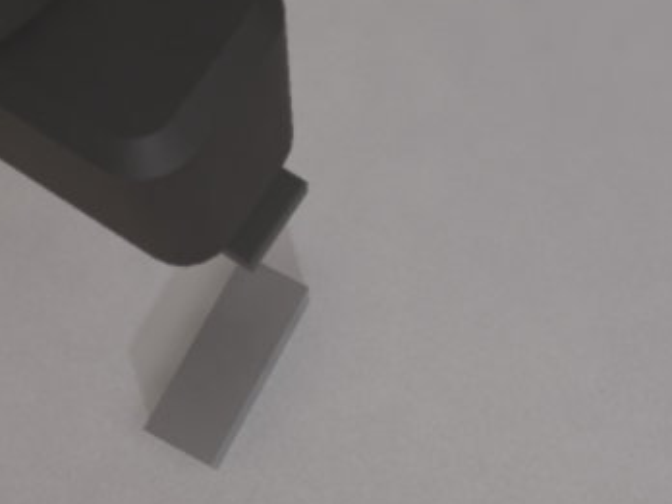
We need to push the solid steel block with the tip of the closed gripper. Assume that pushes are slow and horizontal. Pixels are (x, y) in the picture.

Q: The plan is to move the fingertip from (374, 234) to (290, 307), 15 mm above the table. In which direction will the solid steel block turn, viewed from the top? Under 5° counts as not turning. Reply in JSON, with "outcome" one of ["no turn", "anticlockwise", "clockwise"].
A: {"outcome": "no turn"}
